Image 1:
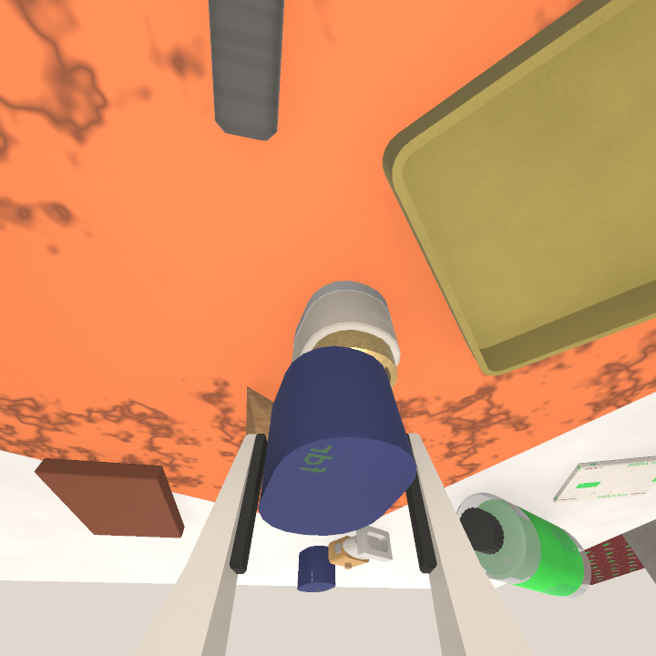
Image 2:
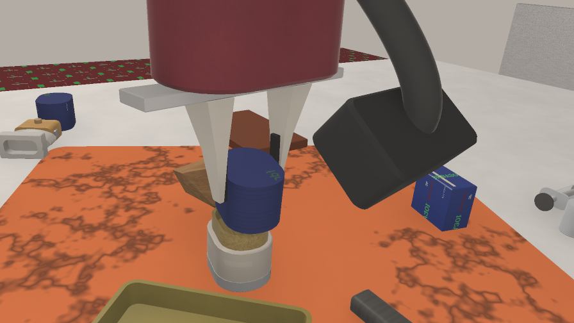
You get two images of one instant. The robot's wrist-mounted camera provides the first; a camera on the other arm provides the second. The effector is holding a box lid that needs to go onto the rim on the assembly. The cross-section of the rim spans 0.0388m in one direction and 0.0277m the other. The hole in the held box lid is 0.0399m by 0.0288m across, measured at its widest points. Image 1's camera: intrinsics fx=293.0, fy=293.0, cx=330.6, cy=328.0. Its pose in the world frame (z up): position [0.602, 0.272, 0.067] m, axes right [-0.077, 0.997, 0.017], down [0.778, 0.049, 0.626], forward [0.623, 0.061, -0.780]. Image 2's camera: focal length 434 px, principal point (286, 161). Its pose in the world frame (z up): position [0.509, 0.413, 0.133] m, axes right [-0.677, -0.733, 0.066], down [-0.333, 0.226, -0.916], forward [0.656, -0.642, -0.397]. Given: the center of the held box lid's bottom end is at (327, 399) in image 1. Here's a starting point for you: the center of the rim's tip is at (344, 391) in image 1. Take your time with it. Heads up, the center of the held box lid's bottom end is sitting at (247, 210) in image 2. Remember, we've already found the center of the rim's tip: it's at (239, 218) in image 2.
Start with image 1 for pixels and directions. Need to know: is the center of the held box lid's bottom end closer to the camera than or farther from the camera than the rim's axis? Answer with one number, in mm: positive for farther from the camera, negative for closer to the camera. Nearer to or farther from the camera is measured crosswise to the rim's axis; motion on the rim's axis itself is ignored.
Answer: -0.3

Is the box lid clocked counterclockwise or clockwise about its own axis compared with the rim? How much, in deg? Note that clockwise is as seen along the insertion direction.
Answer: 2° counterclockwise

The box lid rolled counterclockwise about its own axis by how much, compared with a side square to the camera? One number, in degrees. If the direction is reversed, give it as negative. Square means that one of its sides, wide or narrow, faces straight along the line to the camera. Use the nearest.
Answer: -23

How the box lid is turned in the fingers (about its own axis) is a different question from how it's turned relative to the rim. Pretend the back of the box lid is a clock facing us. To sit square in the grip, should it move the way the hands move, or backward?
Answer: It should move backward, 21°.

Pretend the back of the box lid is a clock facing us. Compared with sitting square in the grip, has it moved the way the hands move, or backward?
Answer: It has moved the way the hands move, 21°.

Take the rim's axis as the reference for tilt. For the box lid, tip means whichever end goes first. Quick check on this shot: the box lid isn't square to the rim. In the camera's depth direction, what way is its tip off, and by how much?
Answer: Away from the camera, 5°

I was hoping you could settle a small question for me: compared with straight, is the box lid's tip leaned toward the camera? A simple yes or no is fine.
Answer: No
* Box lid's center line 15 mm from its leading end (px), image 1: (330, 441)
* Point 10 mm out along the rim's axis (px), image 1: (346, 418)
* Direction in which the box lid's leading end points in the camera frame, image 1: [-0.06, -0.56, 0.83]
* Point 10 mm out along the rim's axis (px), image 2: (240, 202)
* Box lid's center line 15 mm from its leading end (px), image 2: (248, 188)
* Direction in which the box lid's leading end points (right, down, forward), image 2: [-0.10, 0.87, 0.48]
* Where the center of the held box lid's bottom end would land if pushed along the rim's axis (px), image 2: (247, 215)
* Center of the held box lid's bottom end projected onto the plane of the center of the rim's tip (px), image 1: (327, 391)
